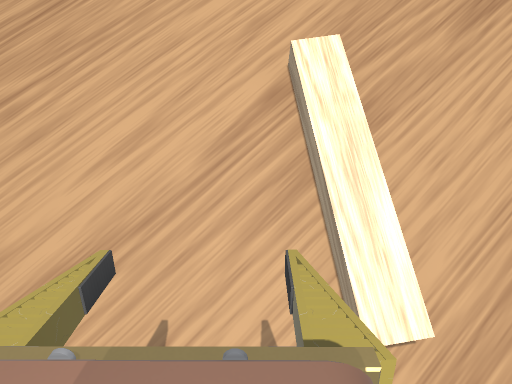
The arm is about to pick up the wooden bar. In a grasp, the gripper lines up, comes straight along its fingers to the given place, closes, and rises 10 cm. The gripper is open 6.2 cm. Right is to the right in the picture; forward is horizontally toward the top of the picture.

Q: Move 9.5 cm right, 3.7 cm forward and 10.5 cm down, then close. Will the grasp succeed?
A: Yes.

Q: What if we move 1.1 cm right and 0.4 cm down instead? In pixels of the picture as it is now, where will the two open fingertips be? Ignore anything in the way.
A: (148, 262) and (315, 262)

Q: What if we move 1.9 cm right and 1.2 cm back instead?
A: (164, 295) and (342, 295)

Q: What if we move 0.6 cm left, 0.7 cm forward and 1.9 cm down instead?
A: (120, 251) and (266, 251)

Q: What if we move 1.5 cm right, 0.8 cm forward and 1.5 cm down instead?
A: (167, 245) and (317, 245)
